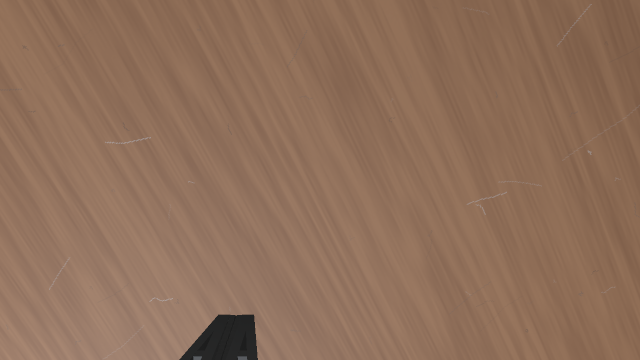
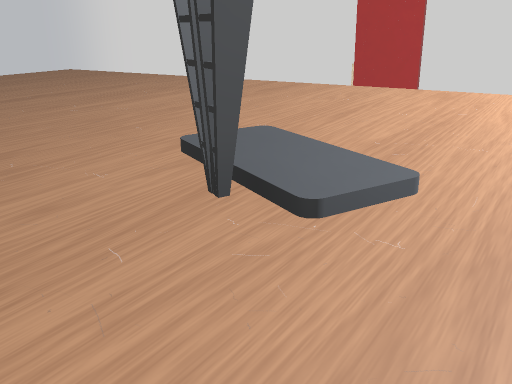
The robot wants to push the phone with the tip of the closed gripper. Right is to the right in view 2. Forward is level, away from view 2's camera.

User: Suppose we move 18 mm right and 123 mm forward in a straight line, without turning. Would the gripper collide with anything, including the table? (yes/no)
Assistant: yes
